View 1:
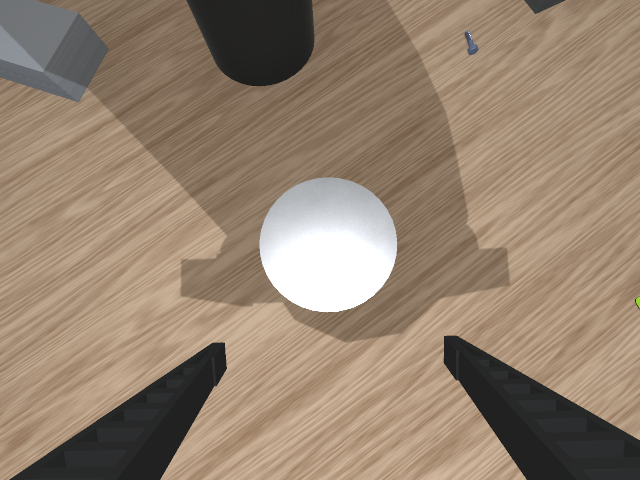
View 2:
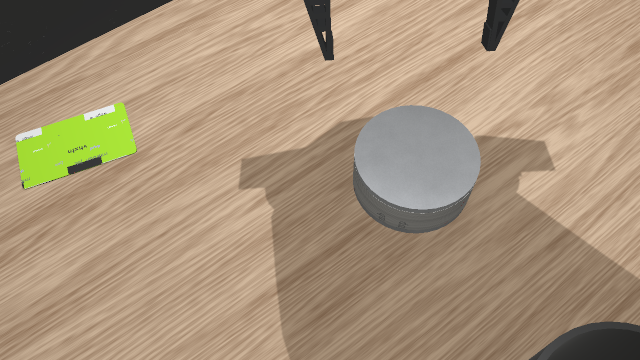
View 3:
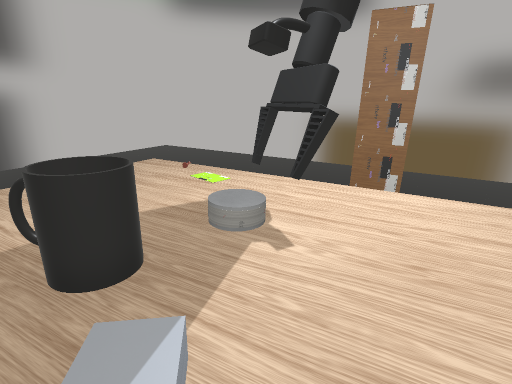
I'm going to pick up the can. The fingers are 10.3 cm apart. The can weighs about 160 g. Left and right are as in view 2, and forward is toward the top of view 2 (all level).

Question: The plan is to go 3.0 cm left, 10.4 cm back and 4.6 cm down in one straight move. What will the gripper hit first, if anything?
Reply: The can
